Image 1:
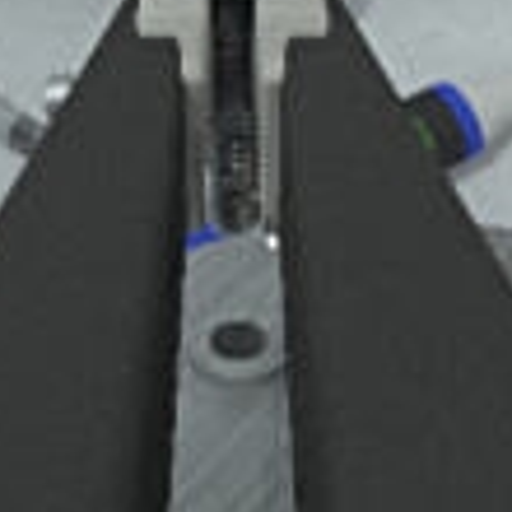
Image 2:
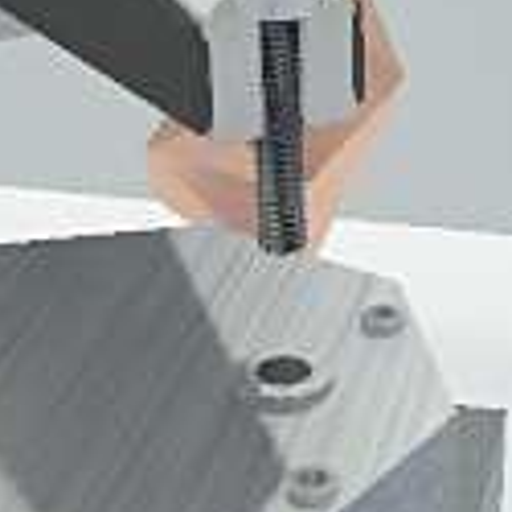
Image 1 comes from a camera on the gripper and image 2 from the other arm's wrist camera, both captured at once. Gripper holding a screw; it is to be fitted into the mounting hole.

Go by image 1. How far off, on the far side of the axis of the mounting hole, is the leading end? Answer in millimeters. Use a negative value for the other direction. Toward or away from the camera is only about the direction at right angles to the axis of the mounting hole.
0.0

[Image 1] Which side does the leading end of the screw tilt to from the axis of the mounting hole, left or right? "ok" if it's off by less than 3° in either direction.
ok
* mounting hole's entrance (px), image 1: [238, 340]
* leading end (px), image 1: [233, 221]
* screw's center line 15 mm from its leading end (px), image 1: [232, 106]
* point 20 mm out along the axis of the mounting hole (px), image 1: [238, 200]
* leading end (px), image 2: [283, 247]
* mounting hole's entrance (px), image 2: [283, 370]
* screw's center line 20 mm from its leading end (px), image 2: [277, 92]
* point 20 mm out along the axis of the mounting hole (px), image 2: [277, 226]
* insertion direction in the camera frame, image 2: [0.06, 0.90, 0.43]
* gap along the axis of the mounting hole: 17.1 mm
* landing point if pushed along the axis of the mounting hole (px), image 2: [288, 369]
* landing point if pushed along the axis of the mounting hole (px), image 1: [233, 340]
